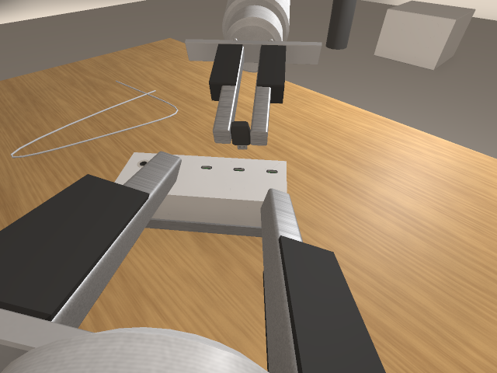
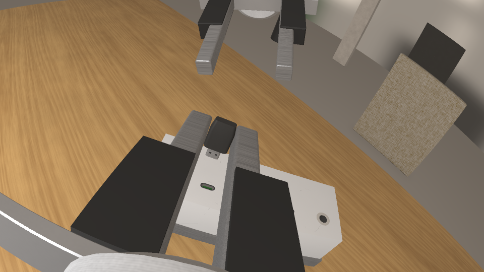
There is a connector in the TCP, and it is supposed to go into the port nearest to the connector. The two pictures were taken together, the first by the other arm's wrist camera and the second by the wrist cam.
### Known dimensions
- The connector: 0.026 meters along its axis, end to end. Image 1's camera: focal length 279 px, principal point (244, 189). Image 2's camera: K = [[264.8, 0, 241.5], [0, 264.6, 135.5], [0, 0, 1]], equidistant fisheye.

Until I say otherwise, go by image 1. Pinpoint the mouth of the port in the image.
(238, 169)

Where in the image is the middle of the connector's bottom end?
(242, 148)

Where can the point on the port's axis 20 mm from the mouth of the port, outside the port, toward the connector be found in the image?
(238, 151)

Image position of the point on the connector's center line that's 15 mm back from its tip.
(240, 135)

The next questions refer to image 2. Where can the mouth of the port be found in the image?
(207, 186)

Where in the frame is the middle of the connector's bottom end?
(211, 156)

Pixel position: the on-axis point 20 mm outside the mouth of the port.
(214, 167)

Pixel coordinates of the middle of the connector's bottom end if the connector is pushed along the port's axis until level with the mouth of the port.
(203, 181)

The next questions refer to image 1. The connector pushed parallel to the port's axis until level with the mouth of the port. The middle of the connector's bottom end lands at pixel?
(242, 172)

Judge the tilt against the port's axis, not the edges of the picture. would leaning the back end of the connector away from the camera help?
yes

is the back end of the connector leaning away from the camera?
no

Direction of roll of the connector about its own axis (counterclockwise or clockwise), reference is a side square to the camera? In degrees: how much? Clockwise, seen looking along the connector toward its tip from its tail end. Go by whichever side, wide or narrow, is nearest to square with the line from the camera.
Unclear from this view: probably between 37° clockwise and 3° counterclockwise. I'd look again from closer, or from another side.

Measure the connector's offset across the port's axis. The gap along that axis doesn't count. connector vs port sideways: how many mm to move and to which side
3.4 mm, left

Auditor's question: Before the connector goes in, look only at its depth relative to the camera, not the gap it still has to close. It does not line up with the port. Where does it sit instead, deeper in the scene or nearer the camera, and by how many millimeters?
Nearer the camera, 3.6 mm
